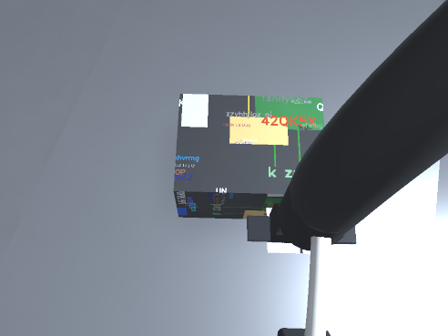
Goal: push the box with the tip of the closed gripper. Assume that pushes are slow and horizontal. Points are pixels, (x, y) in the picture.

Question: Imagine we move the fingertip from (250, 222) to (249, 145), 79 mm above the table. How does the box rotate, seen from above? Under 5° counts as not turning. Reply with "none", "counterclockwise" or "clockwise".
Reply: none
